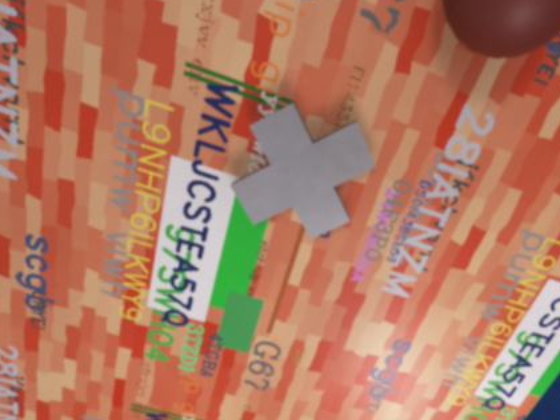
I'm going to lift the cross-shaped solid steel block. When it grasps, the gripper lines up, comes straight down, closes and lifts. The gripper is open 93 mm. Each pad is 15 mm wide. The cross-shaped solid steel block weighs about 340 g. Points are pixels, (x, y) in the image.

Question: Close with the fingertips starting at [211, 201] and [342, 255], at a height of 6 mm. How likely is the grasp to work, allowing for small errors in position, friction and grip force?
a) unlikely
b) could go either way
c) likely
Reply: a
